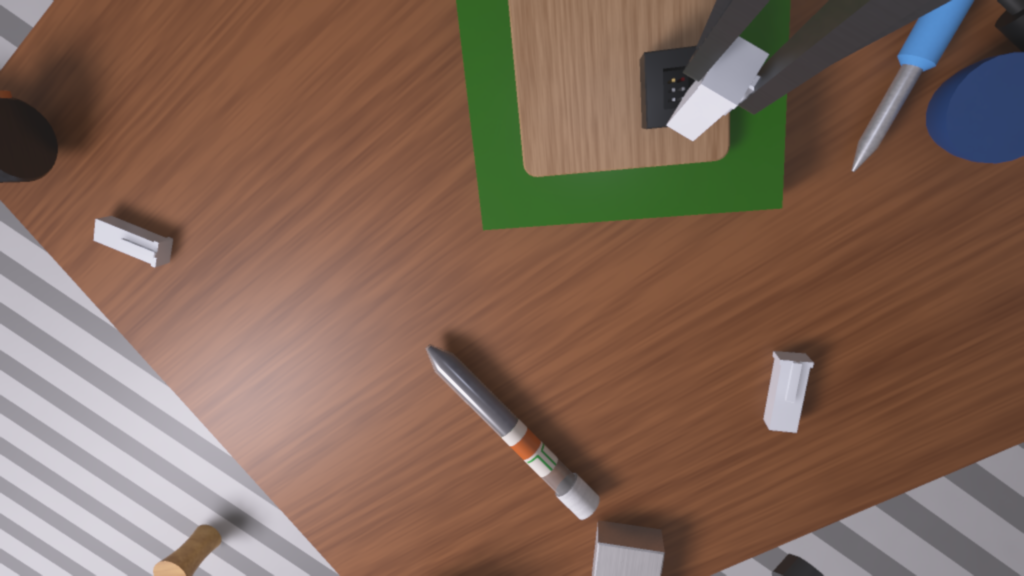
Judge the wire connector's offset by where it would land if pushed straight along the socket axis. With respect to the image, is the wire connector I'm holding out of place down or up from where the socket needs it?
down
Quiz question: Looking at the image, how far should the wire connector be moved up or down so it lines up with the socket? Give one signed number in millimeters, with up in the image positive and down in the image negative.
+7.5 mm
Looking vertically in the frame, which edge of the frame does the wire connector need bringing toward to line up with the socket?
The top edge
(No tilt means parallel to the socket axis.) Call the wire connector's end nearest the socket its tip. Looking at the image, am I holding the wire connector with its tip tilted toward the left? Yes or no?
Yes
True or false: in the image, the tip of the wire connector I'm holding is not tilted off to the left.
False
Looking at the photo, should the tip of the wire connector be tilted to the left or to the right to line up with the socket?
To the right.
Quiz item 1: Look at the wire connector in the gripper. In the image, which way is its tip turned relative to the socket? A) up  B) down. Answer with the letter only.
B
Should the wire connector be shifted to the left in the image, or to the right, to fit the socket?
It should be shifted to the left.
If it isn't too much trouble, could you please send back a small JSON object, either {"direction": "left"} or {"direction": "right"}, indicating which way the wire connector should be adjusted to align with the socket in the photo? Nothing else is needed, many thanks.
{"direction": "left"}
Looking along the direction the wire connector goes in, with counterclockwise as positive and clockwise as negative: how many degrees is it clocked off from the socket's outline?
-36°
